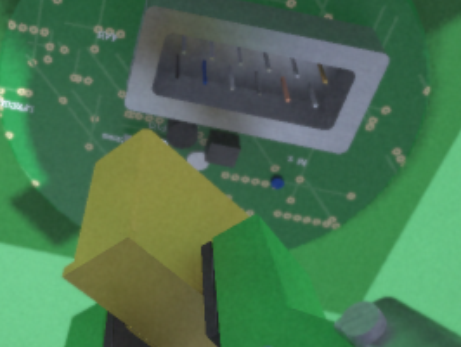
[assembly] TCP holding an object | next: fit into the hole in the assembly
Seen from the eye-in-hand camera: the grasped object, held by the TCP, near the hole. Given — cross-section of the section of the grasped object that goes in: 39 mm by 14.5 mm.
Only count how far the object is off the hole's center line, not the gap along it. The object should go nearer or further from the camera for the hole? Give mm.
Nearer, 13.1 mm.
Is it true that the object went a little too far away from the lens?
Yes
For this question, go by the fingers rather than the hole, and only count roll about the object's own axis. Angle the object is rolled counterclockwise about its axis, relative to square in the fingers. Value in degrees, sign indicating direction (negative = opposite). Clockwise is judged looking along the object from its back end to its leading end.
6
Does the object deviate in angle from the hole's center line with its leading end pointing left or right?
right
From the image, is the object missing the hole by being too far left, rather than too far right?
Yes
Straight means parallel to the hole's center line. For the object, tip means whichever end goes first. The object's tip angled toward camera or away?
toward
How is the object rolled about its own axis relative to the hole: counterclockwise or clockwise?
clockwise
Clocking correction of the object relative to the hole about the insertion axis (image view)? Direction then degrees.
CCW 34 deg
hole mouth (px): (251, 83)
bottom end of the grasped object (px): (189, 205)
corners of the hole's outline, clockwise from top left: (166, 31), (358, 71), (331, 131), (150, 94)
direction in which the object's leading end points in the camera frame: [0.15, -0.60, 0.79]
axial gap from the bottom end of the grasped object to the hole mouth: 22.5 mm
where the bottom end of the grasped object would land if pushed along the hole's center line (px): (189, 139)
